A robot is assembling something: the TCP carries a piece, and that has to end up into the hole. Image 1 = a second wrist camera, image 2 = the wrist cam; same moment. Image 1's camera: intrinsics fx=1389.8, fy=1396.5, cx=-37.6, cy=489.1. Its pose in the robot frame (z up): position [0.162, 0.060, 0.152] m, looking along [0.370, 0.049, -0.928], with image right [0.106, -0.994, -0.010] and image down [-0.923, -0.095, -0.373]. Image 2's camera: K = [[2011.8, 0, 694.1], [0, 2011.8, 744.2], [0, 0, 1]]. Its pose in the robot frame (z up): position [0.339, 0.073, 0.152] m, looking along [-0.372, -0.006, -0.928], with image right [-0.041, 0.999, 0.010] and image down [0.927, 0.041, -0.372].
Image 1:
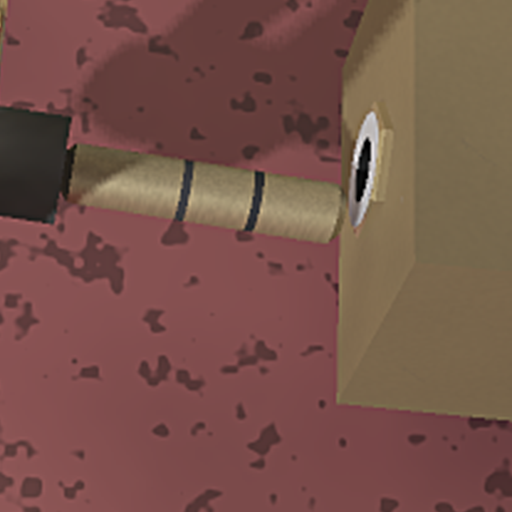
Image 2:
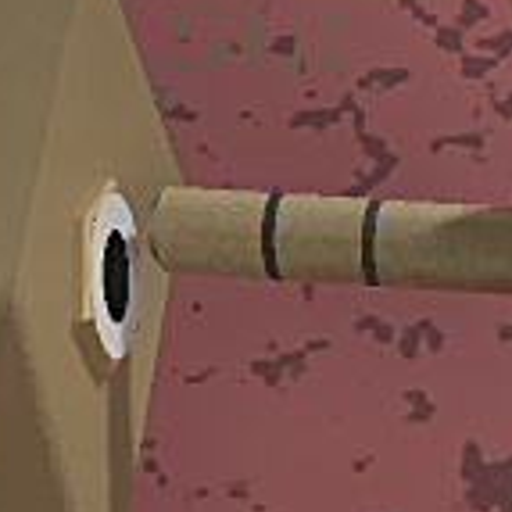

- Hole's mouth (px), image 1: [363, 170]
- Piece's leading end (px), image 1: [340, 215]
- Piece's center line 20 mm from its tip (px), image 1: [155, 185]
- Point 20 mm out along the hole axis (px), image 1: [176, 153]
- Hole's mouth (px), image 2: [115, 276]
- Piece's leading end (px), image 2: [156, 229]
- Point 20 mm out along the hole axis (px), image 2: [384, 289]
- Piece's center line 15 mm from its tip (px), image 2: [351, 241]
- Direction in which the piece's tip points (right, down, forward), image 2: [-0.99, -0.08, 0.07]
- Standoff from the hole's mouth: 2.0 mm
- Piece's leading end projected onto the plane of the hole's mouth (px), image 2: [130, 228]
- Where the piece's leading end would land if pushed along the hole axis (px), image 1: [359, 217]
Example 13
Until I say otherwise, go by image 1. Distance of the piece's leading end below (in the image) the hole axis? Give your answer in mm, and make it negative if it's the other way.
4.9
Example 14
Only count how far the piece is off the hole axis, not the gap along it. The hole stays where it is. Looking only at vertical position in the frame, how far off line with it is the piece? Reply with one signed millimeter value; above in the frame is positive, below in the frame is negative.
-4.9 mm
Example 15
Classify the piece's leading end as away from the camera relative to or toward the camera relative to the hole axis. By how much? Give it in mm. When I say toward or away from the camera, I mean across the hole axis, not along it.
Toward, 2.1 mm
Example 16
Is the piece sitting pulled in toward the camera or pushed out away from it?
Pulled in toward the camera, 2.1 mm.
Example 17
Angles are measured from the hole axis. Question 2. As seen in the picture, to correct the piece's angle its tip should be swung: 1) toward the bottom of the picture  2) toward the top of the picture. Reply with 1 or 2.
2
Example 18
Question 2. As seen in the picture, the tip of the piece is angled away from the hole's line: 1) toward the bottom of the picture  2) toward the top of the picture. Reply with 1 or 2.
1
